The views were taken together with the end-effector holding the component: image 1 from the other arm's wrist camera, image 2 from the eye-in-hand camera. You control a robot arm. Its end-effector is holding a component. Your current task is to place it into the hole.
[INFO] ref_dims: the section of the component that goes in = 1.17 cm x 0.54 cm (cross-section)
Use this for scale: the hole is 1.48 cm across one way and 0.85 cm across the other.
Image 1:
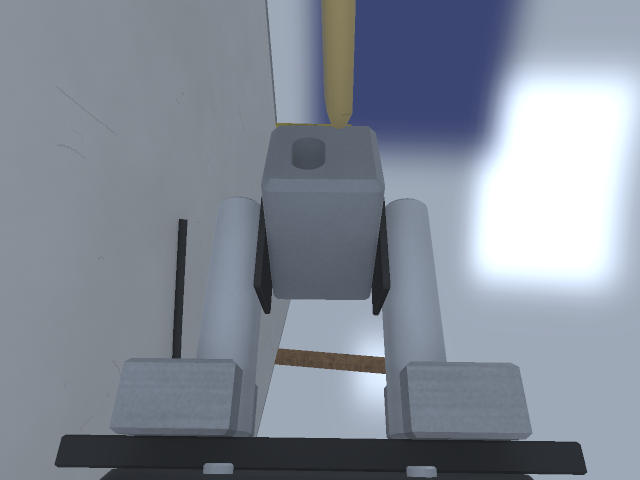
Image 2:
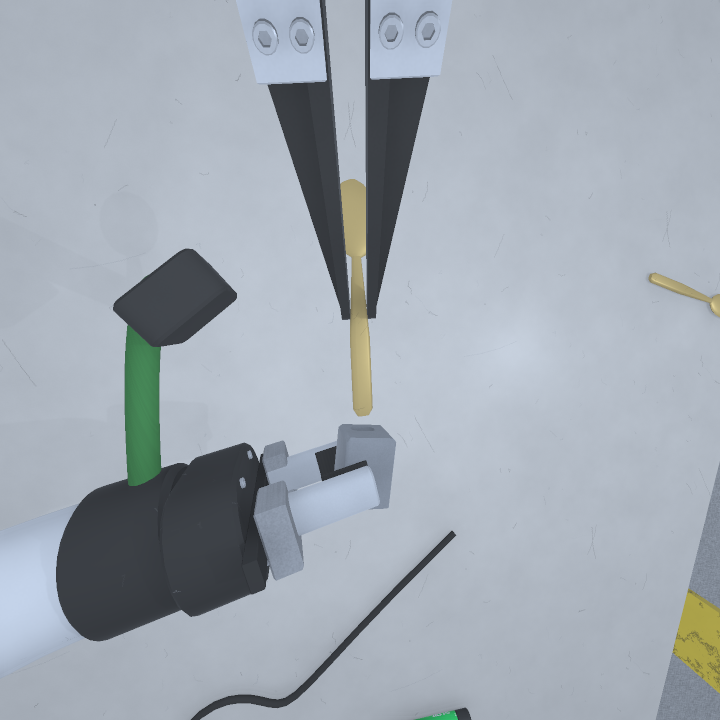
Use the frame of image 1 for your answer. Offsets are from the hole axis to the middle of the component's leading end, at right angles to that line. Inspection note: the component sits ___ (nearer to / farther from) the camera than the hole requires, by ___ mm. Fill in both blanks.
Nearer to, 3 mm

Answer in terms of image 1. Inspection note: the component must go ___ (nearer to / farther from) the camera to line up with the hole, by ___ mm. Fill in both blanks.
Farther from, 3 mm

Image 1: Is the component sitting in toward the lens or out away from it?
in

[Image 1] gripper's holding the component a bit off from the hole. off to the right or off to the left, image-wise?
to the right

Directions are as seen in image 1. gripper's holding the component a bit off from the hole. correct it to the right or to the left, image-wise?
to the left

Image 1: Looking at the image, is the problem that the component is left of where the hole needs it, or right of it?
It's right of it.

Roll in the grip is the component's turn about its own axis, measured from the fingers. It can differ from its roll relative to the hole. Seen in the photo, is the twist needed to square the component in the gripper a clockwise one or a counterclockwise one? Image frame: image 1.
It's a clockwise twist.

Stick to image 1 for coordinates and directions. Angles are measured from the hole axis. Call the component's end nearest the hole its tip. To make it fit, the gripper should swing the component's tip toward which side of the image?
Left

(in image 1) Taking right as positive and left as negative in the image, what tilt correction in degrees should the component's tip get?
-2°

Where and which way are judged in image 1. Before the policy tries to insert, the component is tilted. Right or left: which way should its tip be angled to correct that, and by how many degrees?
Left, 2 degrees

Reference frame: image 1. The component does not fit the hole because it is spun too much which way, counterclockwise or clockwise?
counterclockwise

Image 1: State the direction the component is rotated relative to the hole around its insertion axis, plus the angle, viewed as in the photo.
counterclockwise, 6°

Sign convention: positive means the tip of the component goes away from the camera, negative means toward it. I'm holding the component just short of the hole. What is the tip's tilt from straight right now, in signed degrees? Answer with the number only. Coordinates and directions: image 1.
8

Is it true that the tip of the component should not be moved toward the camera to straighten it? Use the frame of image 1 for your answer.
No

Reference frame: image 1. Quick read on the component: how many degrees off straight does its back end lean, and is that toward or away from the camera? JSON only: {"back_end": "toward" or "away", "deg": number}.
{"back_end": "toward", "deg": 8}
